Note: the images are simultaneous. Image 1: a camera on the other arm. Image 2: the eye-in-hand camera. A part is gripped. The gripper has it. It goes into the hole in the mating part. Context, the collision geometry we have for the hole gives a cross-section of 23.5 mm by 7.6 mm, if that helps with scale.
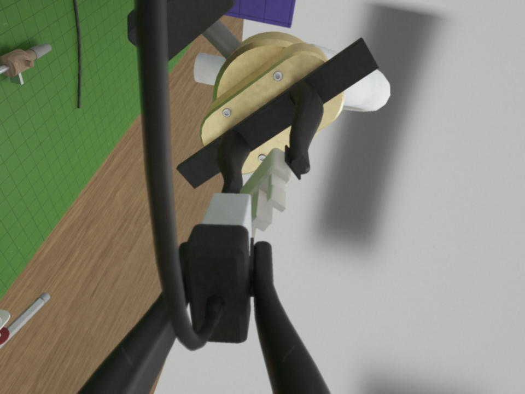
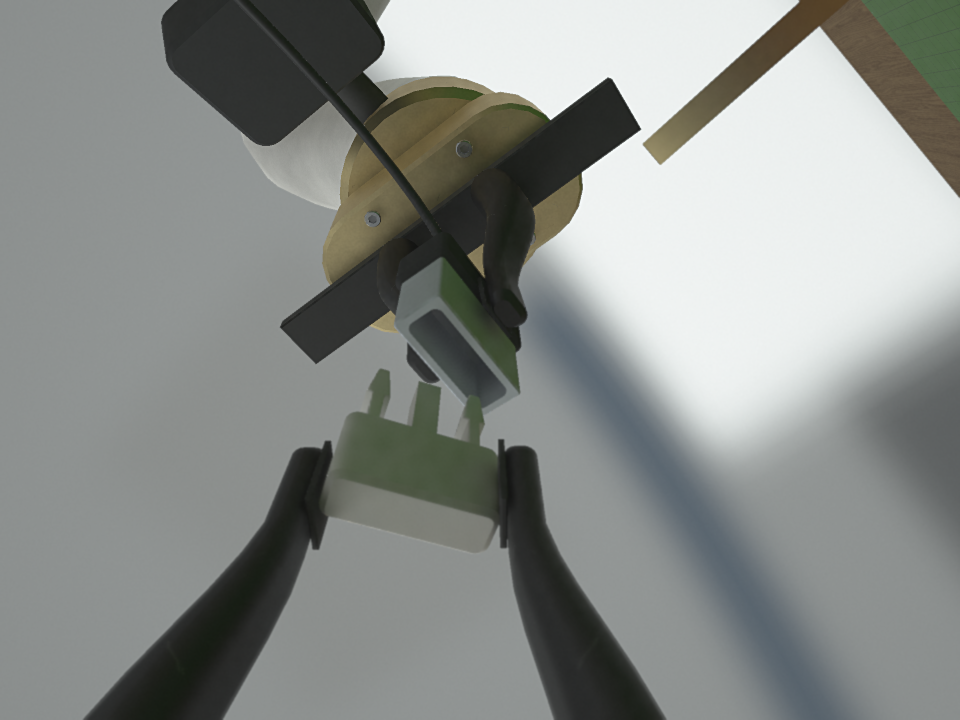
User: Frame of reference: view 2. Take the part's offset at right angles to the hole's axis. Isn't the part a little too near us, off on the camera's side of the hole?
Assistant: No
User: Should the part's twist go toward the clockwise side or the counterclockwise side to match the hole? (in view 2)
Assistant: clockwise
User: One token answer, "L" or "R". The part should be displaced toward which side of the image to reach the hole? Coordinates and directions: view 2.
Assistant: R
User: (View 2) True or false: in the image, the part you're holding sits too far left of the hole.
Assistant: True
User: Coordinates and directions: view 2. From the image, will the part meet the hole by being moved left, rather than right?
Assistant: No
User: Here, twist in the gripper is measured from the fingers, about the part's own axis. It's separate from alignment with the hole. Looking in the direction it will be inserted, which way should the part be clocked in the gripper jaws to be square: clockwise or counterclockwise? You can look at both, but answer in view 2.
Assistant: Counterclockwise
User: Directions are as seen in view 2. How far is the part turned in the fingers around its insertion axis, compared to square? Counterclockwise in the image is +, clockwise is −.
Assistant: -19°
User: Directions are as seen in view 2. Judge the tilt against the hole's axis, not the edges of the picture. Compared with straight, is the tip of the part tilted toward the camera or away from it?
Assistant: The tip is tilted 3° away from the camera.
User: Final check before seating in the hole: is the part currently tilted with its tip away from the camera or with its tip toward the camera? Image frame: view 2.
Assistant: It is tilted with its tip 3° away from the camera.
